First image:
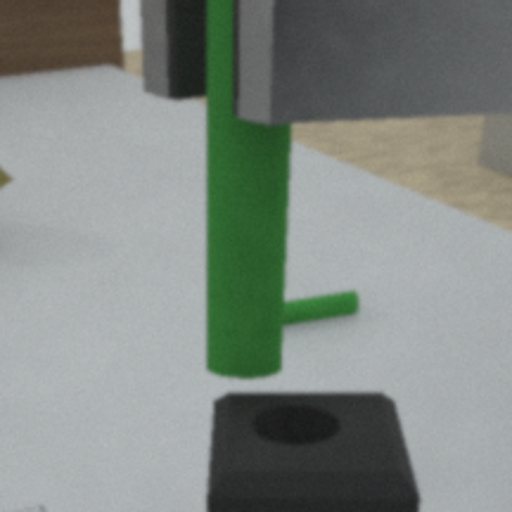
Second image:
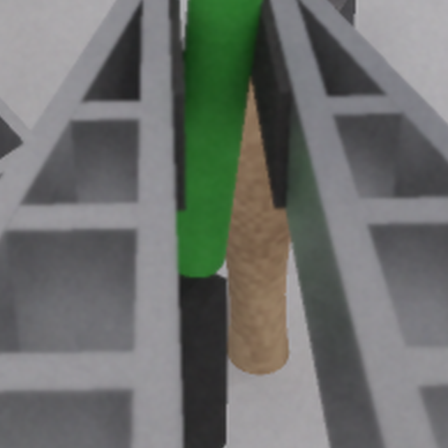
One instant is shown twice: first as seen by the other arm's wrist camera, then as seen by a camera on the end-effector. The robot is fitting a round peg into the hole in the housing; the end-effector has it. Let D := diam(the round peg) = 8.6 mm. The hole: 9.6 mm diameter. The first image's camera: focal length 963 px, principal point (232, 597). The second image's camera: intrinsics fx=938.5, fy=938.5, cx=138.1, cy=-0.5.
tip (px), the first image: (243, 367)
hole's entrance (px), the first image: (295, 424)
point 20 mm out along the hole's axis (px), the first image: (301, 235)
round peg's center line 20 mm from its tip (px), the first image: (248, 174)
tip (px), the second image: (194, 253)
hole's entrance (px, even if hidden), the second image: (131, 275)
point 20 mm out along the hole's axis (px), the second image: (125, 157)
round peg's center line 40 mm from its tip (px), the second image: (223, 10)
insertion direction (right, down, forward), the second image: [0.04, 0.90, 0.43]
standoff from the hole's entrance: 3.5 mm
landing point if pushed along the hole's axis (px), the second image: (194, 273)
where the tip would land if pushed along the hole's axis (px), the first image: (243, 396)

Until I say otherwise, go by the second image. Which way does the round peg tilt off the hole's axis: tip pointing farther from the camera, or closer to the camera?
farther

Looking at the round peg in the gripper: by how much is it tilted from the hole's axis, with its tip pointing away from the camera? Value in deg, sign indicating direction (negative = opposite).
5.7

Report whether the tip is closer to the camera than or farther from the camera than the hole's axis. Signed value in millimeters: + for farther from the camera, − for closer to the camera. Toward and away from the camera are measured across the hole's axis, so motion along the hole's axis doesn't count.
0.1

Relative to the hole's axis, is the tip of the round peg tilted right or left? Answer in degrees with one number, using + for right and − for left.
-5.0

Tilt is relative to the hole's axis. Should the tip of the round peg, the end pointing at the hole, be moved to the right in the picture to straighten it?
Yes

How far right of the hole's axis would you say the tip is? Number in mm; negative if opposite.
9.0

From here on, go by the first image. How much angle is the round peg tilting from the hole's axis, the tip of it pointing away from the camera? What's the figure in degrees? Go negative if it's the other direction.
-7.5
